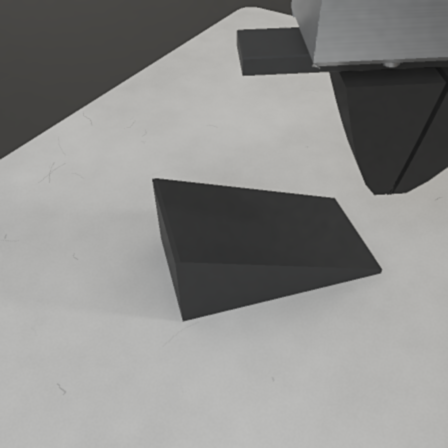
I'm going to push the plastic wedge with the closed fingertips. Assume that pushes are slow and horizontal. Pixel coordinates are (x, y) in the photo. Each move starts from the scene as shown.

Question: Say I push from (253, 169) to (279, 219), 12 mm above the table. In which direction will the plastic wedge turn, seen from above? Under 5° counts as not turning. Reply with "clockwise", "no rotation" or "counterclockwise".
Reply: clockwise

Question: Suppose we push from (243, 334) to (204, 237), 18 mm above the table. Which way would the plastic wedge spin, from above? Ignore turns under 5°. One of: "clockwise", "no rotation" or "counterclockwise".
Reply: clockwise

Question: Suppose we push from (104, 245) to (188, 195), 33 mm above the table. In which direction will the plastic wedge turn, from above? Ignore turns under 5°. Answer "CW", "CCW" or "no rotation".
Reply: CW

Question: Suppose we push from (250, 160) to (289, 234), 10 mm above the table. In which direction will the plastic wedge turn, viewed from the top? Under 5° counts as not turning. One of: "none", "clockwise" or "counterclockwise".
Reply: clockwise

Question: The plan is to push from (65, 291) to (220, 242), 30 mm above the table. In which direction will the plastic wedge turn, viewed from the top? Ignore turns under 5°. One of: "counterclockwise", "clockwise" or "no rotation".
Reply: counterclockwise

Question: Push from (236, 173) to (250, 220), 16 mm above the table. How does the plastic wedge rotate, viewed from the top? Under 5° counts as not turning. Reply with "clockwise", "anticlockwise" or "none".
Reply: clockwise
